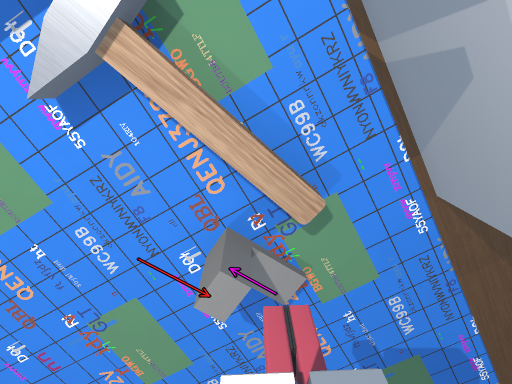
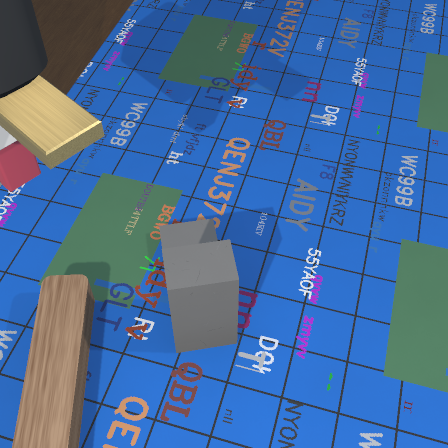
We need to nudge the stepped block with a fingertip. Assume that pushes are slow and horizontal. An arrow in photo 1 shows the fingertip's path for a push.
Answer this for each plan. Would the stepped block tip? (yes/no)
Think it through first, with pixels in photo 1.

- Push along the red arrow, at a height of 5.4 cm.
Center of mass: (238, 270)
Path: (138, 259) to (209, 295)
The push is 5.4 cm up, and the edge of the base is 5.8 cm past the center of mass.
Tipping takes table friction over about 1.1, and most tables have less.
Answer: no
